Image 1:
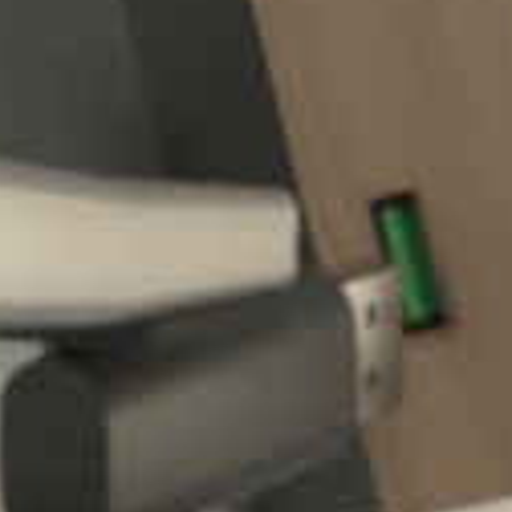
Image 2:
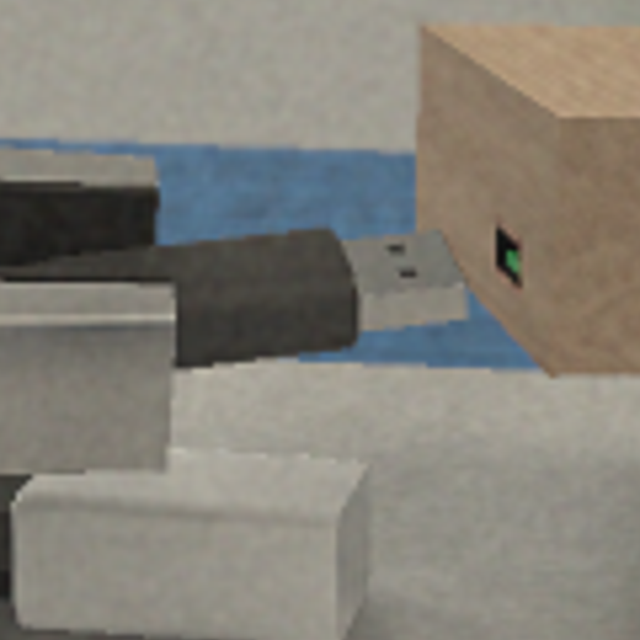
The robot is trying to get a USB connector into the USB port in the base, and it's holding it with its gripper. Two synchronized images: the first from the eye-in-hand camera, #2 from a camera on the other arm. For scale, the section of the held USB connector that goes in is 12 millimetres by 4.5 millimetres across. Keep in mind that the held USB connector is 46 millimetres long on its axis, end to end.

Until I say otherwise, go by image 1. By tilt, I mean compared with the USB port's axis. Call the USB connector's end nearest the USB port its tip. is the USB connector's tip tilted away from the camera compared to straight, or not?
no
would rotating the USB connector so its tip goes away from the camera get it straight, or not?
yes
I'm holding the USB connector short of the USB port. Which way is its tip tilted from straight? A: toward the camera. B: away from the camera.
A
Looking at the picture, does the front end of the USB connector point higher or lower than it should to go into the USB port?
higher
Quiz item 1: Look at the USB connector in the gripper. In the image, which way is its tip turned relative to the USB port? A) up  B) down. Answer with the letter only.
A
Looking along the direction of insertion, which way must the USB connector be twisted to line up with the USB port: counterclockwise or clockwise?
counterclockwise
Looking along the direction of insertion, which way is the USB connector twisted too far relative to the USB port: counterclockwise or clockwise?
clockwise
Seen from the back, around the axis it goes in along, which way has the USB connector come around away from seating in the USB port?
Clockwise
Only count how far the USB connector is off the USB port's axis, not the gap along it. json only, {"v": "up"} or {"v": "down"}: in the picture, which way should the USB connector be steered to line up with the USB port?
{"v": "up"}
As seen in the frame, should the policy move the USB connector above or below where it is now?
Above
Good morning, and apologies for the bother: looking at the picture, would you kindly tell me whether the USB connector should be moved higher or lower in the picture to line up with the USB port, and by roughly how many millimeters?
Higher, by 5 mm
